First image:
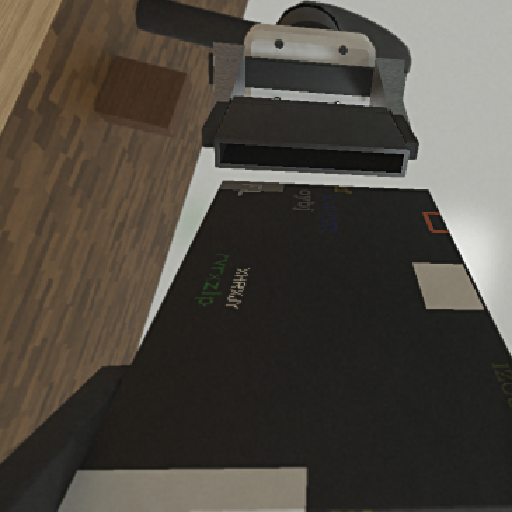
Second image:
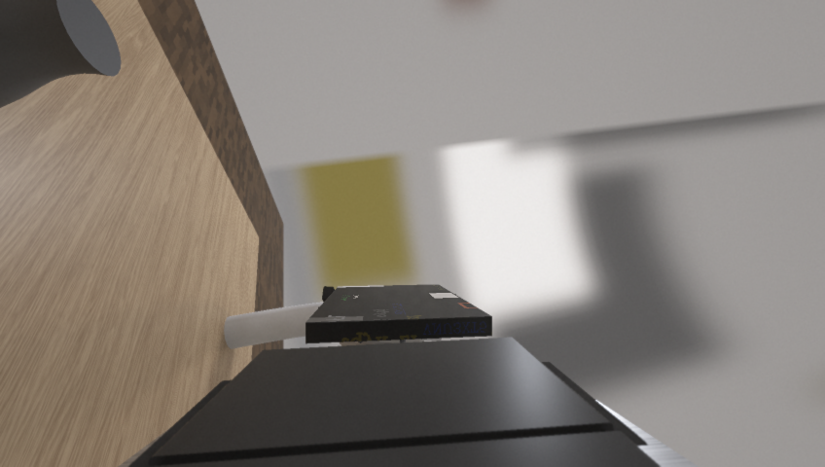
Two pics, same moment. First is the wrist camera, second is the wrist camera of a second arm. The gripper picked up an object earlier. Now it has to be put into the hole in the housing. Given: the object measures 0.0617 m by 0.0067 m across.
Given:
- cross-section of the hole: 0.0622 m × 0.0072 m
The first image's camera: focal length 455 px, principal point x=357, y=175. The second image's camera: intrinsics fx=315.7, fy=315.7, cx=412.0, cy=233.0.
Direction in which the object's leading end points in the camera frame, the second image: [0.12, -0.04, -0.99]
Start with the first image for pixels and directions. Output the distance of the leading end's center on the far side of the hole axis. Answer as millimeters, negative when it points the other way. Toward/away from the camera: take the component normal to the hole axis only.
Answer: 3
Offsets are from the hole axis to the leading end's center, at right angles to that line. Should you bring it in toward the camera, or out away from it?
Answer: In toward the camera
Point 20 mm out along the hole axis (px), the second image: x=391, y=337
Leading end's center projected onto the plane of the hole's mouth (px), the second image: x=405, y=355
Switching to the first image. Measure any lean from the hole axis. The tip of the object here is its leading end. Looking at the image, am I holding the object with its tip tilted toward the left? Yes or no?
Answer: No
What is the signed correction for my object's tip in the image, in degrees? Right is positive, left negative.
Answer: -2°
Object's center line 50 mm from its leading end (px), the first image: x=329, y=302
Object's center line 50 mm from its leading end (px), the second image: x=393, y=302
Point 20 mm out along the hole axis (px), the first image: x=315, y=186
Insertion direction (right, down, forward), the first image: [-0.11, -0.45, 0.89]
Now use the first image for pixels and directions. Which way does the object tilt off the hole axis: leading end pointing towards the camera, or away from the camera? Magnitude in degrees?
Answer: Away, 3°
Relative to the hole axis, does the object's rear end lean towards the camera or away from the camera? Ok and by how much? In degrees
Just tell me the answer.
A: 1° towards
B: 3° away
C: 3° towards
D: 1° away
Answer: C
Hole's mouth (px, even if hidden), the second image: x=391, y=364
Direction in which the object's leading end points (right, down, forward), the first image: [-0.07, -0.40, 0.92]
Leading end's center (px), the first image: x=327, y=194
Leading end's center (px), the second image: x=402, y=329
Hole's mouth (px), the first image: x=313, y=158
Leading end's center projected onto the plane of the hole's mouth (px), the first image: x=324, y=164
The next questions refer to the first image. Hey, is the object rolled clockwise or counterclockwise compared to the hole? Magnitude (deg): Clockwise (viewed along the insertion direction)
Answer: Counterclockwise, 1°
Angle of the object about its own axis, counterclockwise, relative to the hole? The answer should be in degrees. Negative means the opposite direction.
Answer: 1
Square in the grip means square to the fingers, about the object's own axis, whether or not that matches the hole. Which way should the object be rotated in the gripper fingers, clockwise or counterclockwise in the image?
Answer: Counterclockwise
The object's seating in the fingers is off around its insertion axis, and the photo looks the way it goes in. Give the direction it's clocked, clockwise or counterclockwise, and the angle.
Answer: clockwise, 4°
